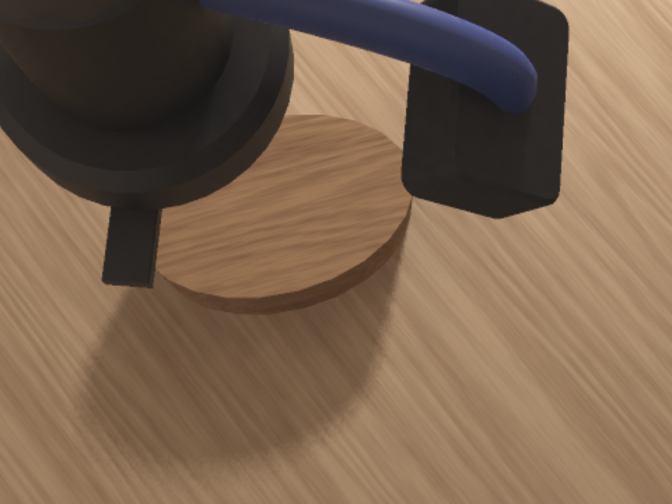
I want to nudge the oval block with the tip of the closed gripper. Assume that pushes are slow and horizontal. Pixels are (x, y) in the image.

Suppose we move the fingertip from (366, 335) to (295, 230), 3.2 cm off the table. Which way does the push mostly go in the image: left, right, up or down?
up

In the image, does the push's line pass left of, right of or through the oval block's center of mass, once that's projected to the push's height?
Through it

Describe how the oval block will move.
It slides along with almost no turn.
